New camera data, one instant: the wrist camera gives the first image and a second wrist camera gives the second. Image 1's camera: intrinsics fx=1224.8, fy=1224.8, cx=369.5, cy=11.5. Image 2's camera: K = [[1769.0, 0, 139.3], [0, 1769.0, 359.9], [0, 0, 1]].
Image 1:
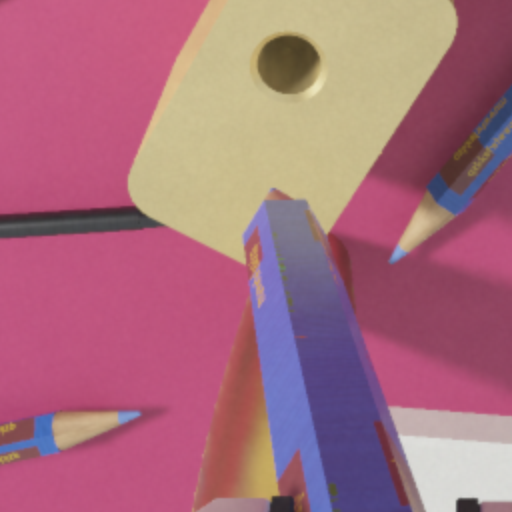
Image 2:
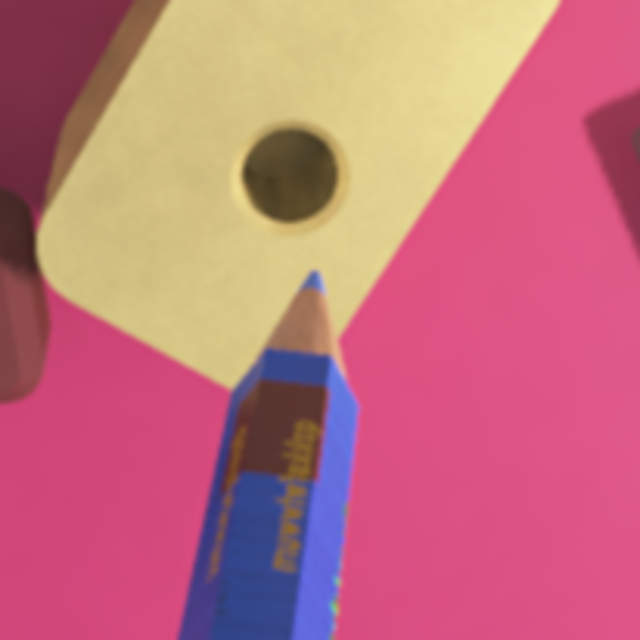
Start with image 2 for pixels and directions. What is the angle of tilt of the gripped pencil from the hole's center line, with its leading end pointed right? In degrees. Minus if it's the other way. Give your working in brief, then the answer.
Leading end at (315, 274)
30 mm back along its center line: (283, 466)
If it were straight, that would be at (348, 393)
The difference has a component of 60.3 px left
At about 13.02 px/mm, that's 60.3 / 13.02 = 4.6 mm
Its rear end leans asin(4.6 / 30) = 9° that way, so its leading end points right
Answer: 9
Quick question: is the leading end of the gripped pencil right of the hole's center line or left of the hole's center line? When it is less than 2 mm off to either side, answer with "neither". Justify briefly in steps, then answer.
Leading end at (315, 274), hole at (290, 178)
Gap along the axis ≈ 41.7 mm
Pushed straight in, it lands at (284, 164)
Its miss has a component of 6.6 px left
Scale that way ≈ 8.77 px/mm
Offset = 6.6 / 8.77 = 0.8 mm
Answer: neither
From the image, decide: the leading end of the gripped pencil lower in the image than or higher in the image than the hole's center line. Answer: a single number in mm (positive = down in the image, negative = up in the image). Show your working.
Leading end at (315, 274), hole at (290, 178)
Gap along the axis ≈ 41.7 mm
Pushed straight in, it lands at (284, 164)
Its miss has a component of 13.8 px up in the image
Scale that way ≈ 8.55 px/mm
Offset = 13.8 / 8.55 = 1.6 mm
Answer: -1.6
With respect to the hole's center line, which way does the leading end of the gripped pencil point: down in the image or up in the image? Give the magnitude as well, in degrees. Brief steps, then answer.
Leading end at (315, 274)
30 mm back along its center line: (283, 466)
If it were straight, that would be at (348, 393)
The difference has a component of 79.5 px down in the image
At about 12.04 px/mm, that's 79.5 / 12.04 = 6.6 mm
Its rear end leans asin(6.6 / 30) = 13° that way, so its leading end points up in the image
Answer: up, 13°
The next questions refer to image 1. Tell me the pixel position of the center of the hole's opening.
(288, 67)
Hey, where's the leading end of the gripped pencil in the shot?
(273, 191)
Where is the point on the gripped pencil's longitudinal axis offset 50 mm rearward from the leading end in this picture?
(306, 322)
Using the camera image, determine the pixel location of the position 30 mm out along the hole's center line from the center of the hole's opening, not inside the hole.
(274, 144)
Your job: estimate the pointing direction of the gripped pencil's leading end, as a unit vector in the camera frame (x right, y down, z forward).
[-0.15, -0.13, 0.98]
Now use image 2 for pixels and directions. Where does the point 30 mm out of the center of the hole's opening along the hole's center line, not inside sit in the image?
(312, 254)
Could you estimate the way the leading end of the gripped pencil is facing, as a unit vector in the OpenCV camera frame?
[0.16, -0.54, 0.83]
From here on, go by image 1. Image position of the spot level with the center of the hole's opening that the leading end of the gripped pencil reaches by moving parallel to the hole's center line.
(293, 76)
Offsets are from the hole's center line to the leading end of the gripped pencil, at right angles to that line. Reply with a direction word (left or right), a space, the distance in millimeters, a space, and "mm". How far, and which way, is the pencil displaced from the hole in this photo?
right 1.0 mm
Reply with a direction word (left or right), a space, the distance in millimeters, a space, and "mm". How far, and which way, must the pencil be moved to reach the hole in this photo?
left 1.0 mm
